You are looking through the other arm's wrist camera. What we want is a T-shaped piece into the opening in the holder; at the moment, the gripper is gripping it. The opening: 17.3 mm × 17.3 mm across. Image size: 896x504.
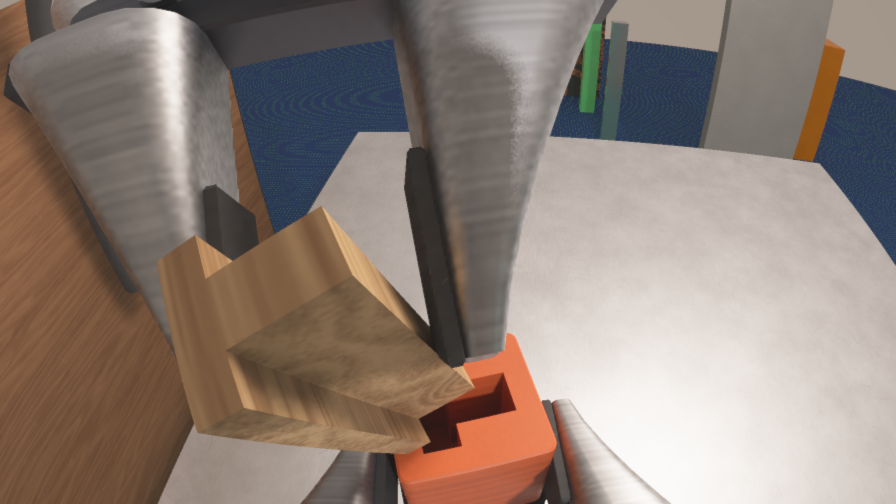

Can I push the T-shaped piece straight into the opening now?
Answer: No. Tilt the T-shaped piece's back end 11° right and 24° away from the camera, pivoting on its tip. Roll it 12° clockwise, as seen from its back end. Move the T-shaped piece 6 mm right. Then slide it straight in.
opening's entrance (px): (462, 401)
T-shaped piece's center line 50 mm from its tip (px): (266, 303)
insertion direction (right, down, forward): [0.05, 0.75, 0.66]
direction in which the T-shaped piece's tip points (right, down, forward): [0.20, 0.39, 0.90]
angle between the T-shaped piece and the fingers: 71°
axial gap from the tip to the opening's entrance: 5 mm
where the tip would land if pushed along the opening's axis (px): (428, 408)
